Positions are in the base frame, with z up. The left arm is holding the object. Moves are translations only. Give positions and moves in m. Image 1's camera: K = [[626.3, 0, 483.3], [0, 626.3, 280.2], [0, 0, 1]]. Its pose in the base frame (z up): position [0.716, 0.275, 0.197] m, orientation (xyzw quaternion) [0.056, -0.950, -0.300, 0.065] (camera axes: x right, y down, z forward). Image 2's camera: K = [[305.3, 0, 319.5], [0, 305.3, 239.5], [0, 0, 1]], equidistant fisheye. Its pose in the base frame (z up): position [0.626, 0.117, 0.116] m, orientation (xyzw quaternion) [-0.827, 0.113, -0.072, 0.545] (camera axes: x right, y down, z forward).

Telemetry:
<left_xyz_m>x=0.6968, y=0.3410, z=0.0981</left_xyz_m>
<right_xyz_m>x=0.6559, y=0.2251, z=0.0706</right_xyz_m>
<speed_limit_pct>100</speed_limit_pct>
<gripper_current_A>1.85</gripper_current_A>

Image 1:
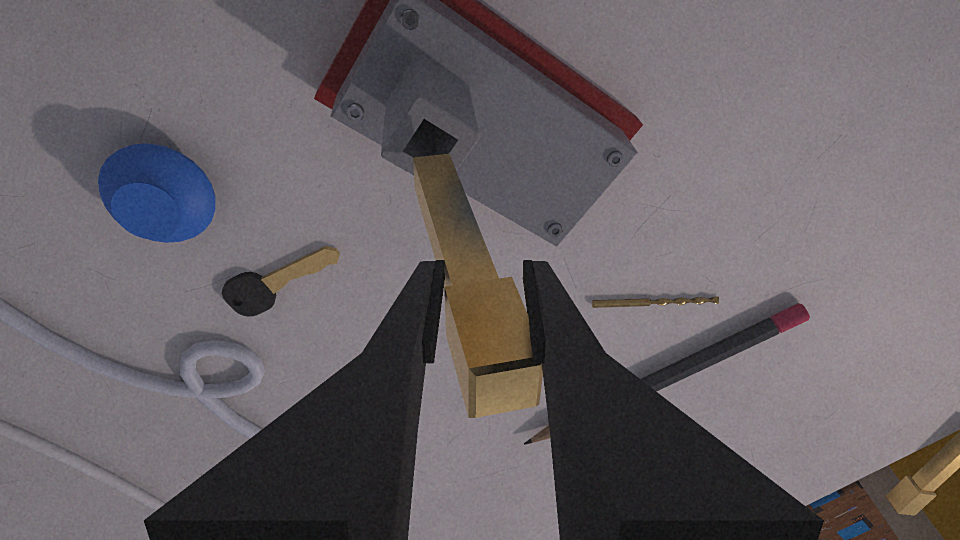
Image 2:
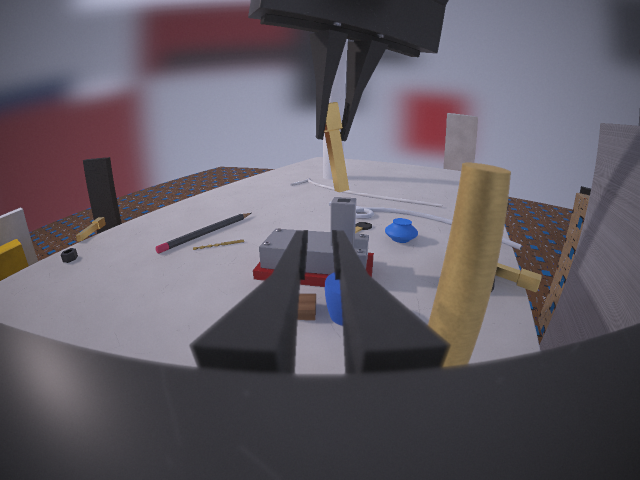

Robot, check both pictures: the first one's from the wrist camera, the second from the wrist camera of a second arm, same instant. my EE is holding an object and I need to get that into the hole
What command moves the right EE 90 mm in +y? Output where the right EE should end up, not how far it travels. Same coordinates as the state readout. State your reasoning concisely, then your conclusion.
Now at x=0.6559, y=0.2251, z=0.0706
Move by x=0.0000, y=0.0900, z=0.0000
x: 0.6559 + 0.0000 = 0.6559
y: 0.2251 + 0.0900 = 0.3151
z: 0.0706 + 0.0000 = 0.0706
=> x=0.6559, y=0.3151, z=0.0706
